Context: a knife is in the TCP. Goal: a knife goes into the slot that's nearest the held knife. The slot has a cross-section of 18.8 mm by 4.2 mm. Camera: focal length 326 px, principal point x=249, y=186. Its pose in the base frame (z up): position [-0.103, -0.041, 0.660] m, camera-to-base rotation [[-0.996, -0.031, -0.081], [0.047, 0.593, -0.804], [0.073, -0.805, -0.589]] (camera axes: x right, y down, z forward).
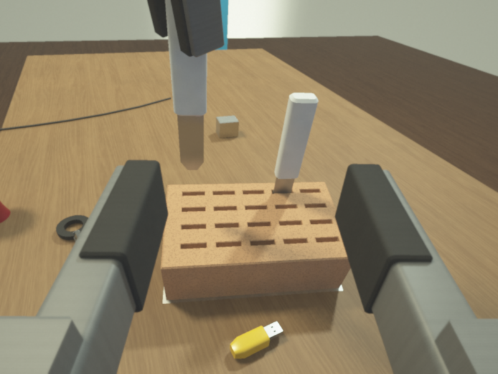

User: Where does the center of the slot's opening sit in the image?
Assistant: x=193, y=209
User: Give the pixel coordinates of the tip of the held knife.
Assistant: x=192, y=169
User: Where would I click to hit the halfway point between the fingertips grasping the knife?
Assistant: x=188, y=37
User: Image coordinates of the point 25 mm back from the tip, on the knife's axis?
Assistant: x=191, y=141
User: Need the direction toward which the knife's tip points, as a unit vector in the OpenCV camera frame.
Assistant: [-0.09, 0.71, 0.70]
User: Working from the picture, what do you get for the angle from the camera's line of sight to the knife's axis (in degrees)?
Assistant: 48.3
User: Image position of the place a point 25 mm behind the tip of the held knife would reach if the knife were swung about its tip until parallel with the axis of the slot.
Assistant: x=191, y=141
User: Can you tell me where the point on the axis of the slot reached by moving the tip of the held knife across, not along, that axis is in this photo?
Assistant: x=192, y=169
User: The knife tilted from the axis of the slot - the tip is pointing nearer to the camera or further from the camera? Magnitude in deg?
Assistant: 0.1° further
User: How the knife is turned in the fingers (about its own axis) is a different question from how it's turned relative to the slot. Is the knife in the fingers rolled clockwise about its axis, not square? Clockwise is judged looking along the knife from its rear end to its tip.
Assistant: yes
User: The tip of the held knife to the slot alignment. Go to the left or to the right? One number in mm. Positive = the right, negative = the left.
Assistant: -0.4
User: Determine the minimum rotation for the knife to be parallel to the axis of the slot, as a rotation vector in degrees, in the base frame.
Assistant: [0, 0, 0]
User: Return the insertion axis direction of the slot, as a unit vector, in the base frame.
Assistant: [0.01, -0.14, -0.99]
